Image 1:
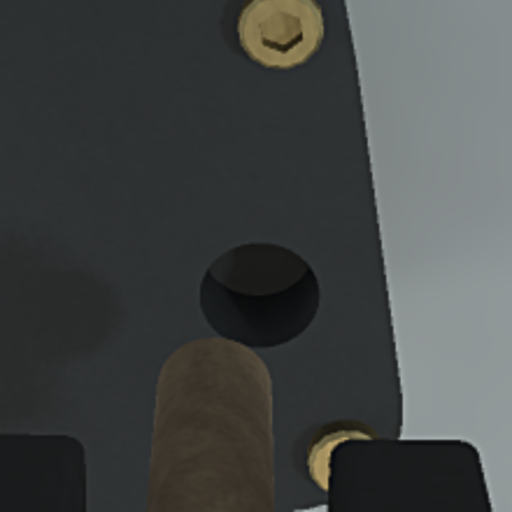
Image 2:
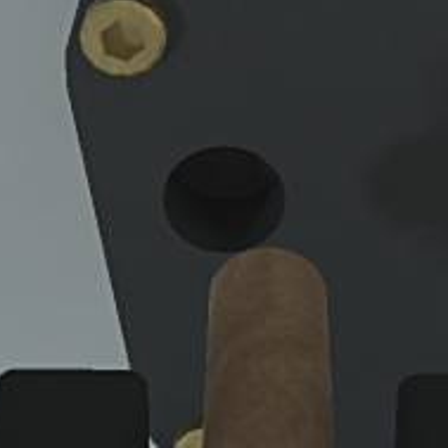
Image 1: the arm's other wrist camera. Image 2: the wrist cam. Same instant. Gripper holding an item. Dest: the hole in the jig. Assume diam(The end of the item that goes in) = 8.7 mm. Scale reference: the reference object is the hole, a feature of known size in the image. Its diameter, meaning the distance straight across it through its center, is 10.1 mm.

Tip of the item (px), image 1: [214, 388]
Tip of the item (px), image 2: [268, 296]
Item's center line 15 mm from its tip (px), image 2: [268, 439]
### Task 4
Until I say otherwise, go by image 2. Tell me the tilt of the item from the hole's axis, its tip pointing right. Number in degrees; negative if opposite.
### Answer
-1
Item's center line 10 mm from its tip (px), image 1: [211, 466]
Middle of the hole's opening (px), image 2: [224, 200]
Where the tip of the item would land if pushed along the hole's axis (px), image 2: [269, 200]
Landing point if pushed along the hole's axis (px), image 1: [215, 295]
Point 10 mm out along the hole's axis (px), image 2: [219, 271]
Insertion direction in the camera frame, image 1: [0.01, -0.33, 0.94]
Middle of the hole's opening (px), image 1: [259, 296]
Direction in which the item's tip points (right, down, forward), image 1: [0.02, -0.29, 0.96]
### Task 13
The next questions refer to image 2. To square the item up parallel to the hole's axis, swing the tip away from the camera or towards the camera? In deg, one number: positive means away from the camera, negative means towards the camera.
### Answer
2
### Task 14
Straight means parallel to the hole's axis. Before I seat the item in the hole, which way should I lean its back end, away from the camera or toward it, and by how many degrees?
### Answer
Toward the camera, by 2 degrees.
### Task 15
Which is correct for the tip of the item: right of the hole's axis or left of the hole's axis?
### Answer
Right
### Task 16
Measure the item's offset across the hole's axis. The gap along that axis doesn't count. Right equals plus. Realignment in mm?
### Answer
-3.7 mm
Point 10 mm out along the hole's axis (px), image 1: [262, 364]
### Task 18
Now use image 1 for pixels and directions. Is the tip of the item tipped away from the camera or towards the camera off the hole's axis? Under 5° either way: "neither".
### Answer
neither
